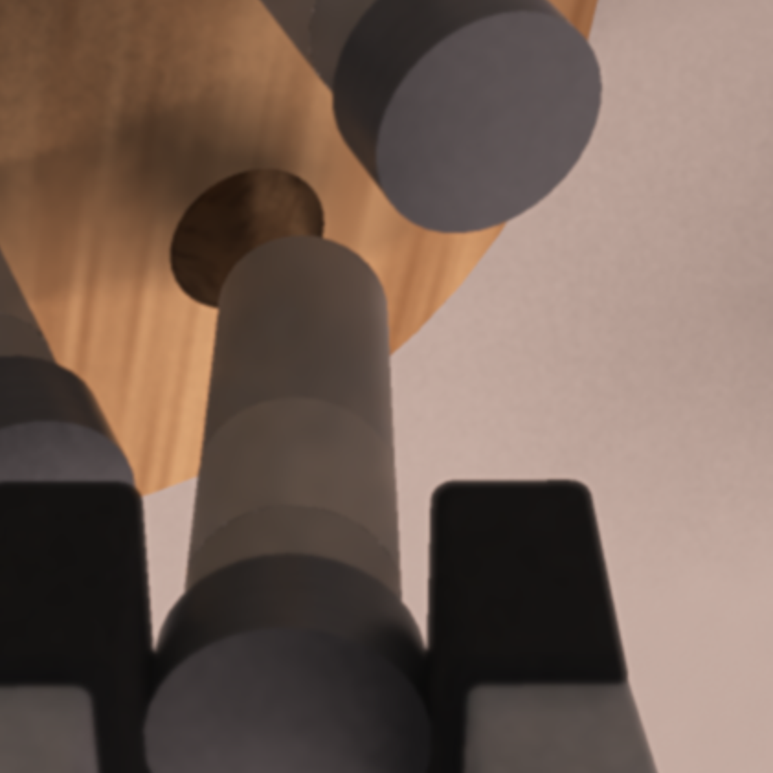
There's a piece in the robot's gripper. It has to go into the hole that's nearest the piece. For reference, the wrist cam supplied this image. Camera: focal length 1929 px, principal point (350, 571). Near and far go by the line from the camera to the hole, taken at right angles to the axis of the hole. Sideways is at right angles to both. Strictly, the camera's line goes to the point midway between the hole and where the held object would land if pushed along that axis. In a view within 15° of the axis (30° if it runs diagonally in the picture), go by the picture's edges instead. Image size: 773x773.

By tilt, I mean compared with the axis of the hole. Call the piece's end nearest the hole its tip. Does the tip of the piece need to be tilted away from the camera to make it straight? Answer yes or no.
no
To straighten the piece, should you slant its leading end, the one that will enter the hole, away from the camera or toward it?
toward
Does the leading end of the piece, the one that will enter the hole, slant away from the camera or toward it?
away
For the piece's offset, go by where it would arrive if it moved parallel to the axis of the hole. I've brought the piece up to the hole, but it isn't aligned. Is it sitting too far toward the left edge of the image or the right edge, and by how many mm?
The right edge, 0.8 mm
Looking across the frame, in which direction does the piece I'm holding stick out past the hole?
To the right.
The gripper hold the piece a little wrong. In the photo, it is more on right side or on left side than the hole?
Right side
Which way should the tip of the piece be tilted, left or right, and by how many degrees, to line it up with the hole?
Left, 15 degrees
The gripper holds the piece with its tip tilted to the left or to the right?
The tip is tilted to the right.
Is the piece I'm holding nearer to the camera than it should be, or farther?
It's nearer than it should be.
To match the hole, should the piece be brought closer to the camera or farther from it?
Farther
